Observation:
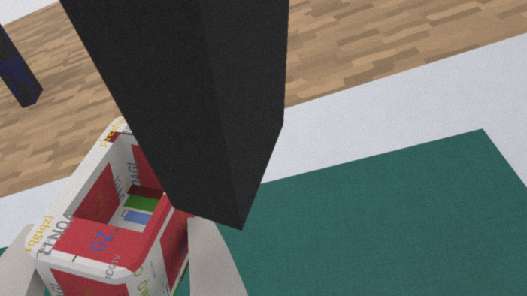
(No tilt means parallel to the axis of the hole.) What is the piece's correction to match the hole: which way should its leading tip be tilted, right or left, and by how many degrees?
Left, 8 degrees
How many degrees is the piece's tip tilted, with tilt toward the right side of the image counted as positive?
8°
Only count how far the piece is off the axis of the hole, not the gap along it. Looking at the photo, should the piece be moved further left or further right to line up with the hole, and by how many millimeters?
Further left, 29 mm
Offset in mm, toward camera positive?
11 mm
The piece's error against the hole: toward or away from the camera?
Toward
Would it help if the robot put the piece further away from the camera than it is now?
Yes
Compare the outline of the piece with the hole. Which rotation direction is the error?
Clockwise
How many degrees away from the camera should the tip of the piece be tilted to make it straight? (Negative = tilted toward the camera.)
-20°
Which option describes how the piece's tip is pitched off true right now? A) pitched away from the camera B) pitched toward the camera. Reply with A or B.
A
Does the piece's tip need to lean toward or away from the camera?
It needs to lean toward the camera.
